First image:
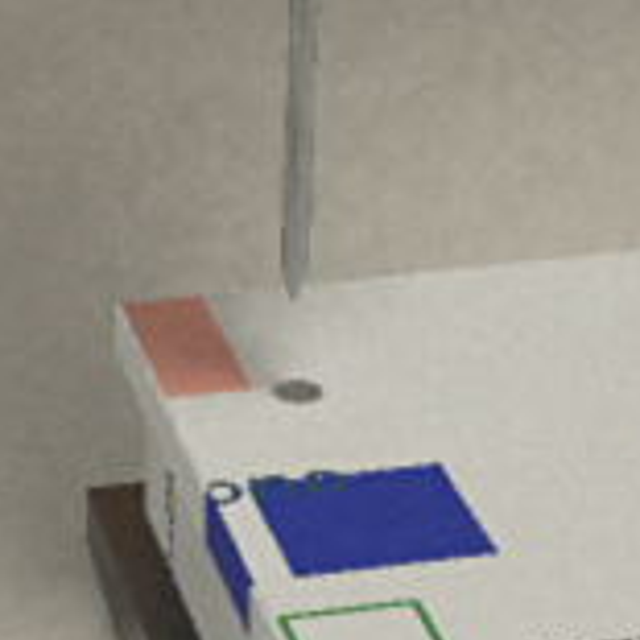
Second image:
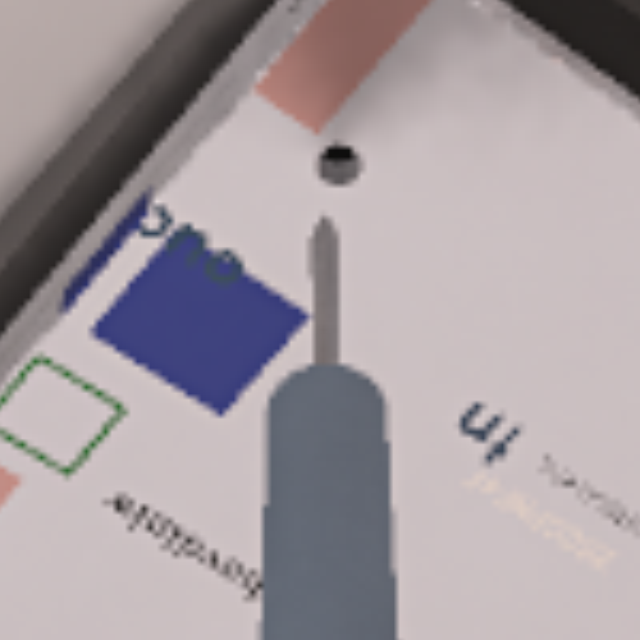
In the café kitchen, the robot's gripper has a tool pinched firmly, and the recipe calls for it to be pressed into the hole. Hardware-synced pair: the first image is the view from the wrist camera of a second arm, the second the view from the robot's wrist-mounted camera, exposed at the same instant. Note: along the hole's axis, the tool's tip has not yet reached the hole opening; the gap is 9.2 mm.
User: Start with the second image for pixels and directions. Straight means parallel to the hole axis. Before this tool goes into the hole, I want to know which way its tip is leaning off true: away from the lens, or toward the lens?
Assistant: Toward the lens
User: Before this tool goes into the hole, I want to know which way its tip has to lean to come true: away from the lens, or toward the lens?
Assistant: Away from the lens
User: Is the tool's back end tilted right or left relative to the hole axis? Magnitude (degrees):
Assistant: 0°
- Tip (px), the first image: [293, 301]
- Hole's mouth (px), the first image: [298, 391]
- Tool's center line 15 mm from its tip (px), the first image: [299, 137]
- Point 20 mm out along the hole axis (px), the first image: [301, 176]
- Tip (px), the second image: [324, 216]
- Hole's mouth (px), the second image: [338, 165]
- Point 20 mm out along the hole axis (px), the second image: [342, 270]
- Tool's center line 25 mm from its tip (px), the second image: [326, 369]
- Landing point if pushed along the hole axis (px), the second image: [323, 169]
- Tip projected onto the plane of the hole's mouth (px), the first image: [292, 399]
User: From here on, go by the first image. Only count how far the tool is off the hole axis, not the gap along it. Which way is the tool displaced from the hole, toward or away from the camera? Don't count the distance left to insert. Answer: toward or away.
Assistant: toward
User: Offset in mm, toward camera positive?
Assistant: 1.4 mm
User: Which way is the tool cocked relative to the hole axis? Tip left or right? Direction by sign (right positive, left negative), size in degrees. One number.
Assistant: -1
